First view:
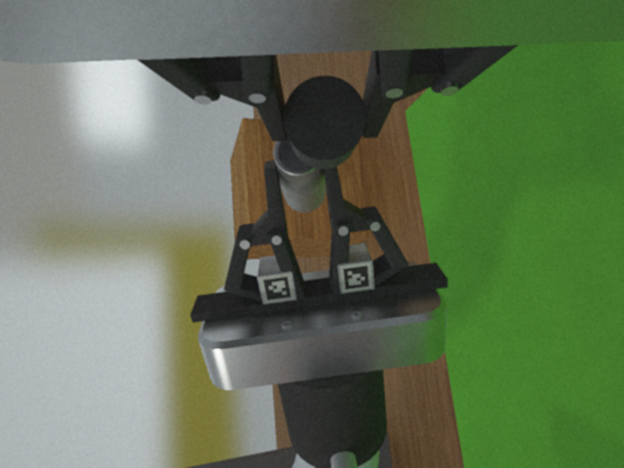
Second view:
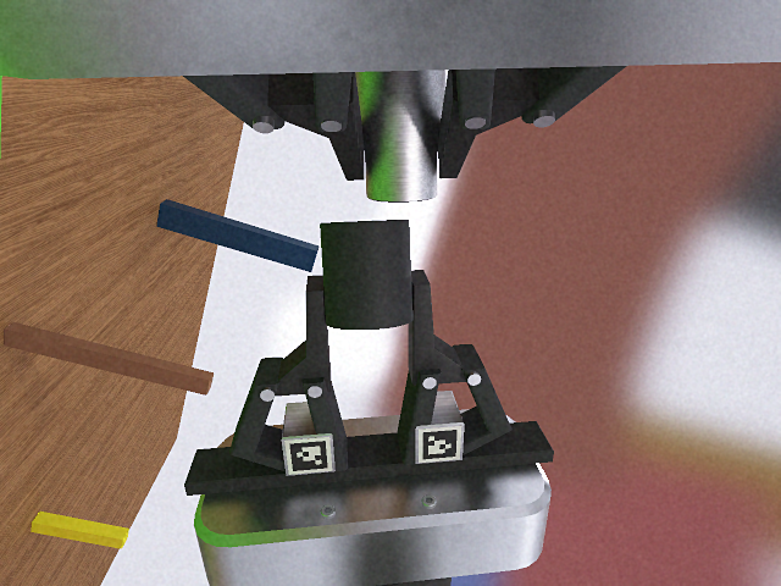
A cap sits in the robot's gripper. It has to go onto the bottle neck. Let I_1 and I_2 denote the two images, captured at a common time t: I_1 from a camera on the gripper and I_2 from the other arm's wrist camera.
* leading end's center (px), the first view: (323, 135)
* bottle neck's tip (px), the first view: (297, 151)
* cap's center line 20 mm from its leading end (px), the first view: (324, 125)
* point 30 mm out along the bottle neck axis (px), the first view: (292, 120)
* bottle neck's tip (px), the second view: (401, 196)
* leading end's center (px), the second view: (364, 221)
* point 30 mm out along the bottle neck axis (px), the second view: (403, 291)
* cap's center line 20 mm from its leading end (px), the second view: (367, 285)
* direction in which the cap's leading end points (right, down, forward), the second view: [-0.04, -0.99, -0.14]
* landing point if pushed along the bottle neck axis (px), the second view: (363, 195)
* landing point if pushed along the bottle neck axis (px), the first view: (323, 142)

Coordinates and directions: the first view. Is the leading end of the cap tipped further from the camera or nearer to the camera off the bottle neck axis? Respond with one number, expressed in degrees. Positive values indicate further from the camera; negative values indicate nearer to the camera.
12

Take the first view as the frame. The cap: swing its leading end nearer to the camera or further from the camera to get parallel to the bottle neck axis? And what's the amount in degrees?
12 degrees nearer

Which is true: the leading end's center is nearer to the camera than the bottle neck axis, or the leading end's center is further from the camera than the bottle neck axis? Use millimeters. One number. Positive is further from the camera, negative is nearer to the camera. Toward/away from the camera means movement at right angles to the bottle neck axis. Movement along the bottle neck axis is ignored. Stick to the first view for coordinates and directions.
3.0

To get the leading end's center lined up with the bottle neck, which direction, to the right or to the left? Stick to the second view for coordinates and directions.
right

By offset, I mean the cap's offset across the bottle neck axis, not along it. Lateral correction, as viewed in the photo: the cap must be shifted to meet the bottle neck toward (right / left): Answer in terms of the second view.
Right
